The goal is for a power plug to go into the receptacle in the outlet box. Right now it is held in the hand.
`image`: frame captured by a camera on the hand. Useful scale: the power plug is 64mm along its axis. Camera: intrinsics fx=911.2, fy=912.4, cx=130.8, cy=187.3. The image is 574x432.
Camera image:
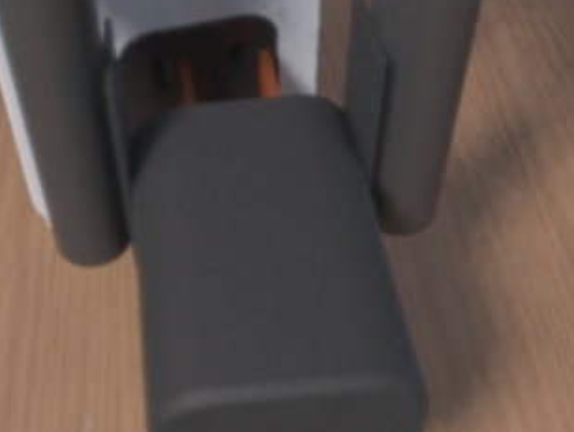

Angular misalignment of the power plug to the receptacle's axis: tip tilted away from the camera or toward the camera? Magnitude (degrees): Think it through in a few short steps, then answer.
If it were straight, the power plug would be seen about 41° from end-on
It's seen about 42° from end-on
Its rear end leans 42 - 41 = 1° away from the camera, so its tip points toward the camera
So: 1° toward
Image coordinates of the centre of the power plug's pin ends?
[225, 92]
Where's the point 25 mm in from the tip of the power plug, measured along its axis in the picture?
[244, 206]
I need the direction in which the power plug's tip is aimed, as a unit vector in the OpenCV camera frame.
[-0.04, -0.73, 0.68]
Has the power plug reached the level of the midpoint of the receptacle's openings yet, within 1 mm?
Yes
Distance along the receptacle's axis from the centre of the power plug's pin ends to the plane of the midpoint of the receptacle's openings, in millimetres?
0.8 mm
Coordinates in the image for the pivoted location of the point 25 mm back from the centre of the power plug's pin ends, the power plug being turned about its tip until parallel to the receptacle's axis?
[262, 199]
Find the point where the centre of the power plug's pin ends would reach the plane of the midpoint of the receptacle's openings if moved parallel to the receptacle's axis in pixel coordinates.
[224, 89]
